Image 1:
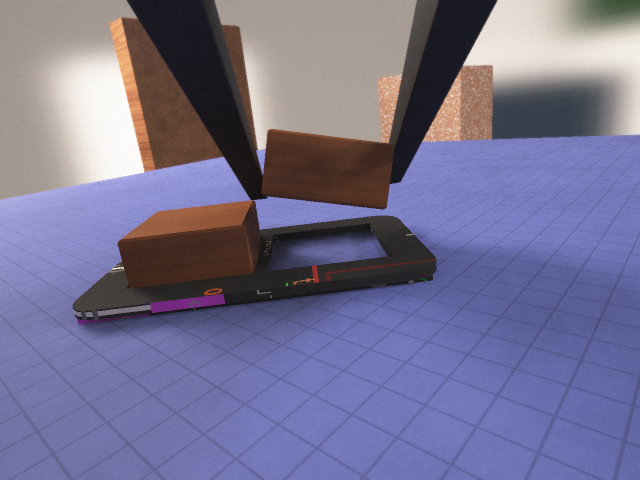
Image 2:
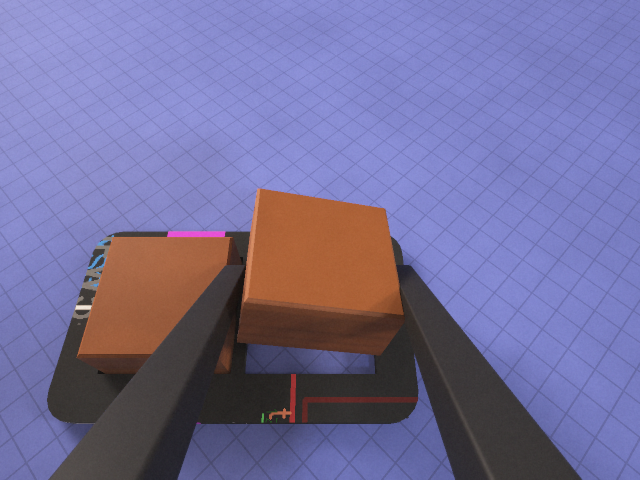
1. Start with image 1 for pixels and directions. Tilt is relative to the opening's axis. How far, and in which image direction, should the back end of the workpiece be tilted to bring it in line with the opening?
13° to the left
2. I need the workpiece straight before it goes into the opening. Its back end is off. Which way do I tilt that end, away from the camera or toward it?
Toward the camera.
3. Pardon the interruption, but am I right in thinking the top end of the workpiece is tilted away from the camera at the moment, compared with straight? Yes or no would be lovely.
Yes
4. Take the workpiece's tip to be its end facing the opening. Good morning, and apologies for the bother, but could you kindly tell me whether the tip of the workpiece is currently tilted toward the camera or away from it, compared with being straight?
Toward
